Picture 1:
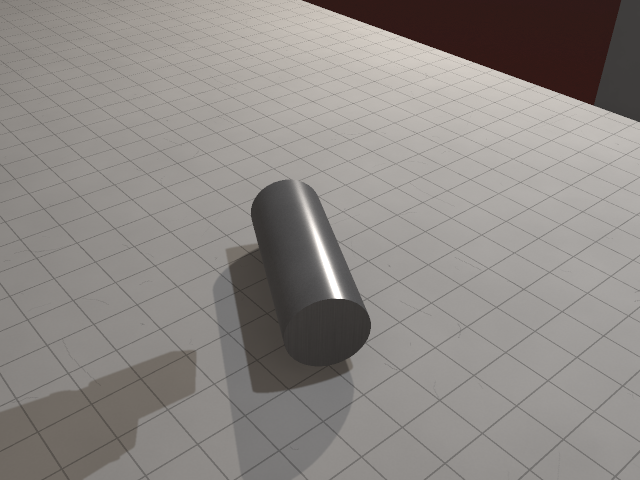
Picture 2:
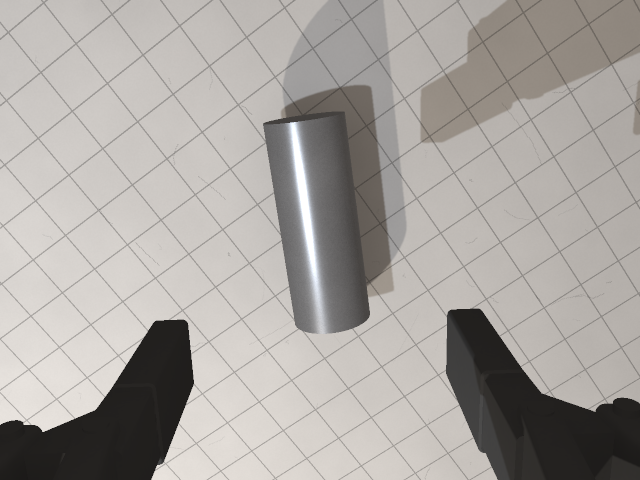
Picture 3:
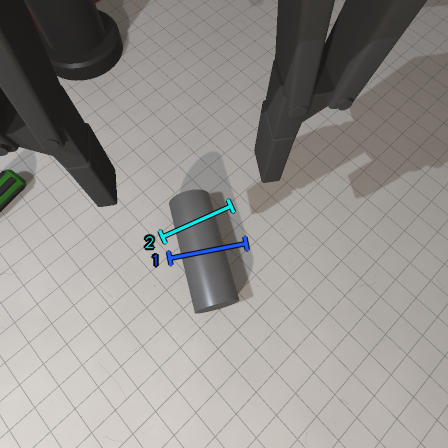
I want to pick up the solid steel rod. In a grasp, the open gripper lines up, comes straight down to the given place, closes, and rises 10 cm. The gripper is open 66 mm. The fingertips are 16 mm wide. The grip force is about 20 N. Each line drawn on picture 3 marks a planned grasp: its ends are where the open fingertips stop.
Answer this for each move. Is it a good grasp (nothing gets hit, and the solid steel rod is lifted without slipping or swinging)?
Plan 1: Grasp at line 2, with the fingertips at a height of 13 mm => No
